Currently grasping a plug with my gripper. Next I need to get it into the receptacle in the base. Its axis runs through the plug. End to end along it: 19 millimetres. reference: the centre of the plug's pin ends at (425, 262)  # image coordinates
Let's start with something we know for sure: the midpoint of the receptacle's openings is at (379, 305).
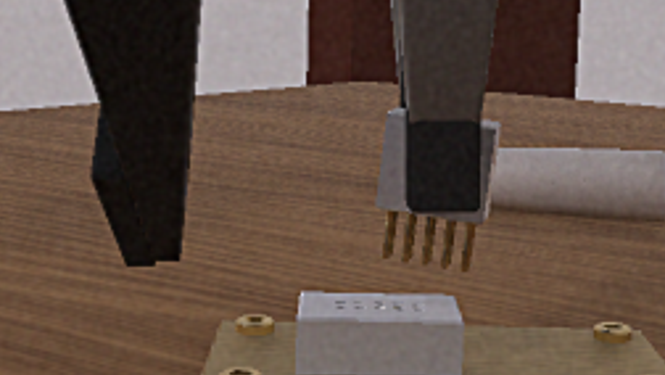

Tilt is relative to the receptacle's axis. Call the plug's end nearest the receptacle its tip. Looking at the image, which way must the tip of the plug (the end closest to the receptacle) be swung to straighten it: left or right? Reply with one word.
right
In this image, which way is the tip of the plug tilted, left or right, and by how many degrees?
Left, 5 degrees
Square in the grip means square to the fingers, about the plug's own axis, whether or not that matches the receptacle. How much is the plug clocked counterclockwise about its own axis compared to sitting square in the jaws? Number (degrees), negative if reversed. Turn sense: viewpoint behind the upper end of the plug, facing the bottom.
-12
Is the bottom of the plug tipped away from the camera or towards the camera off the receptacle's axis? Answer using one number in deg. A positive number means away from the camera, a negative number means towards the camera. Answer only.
1
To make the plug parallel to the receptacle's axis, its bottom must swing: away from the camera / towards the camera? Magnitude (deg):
1° towards
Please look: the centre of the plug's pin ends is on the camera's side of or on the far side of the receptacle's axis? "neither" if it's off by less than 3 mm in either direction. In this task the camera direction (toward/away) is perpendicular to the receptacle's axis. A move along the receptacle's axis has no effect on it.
Camera's side
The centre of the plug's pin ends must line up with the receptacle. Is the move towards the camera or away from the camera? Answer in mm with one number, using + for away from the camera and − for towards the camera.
4.2
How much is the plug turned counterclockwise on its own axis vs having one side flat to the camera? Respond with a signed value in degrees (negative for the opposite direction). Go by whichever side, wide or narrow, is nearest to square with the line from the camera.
-7
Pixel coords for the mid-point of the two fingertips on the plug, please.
(436, 195)
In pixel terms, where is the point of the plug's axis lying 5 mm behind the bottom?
(430, 224)
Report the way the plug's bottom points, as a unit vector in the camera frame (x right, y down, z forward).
[-0.12, 0.98, 0.17]
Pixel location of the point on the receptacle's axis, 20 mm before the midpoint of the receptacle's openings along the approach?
(383, 155)
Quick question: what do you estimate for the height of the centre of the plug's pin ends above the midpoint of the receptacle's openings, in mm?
6.9
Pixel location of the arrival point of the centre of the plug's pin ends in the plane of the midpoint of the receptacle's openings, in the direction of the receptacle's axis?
(424, 315)
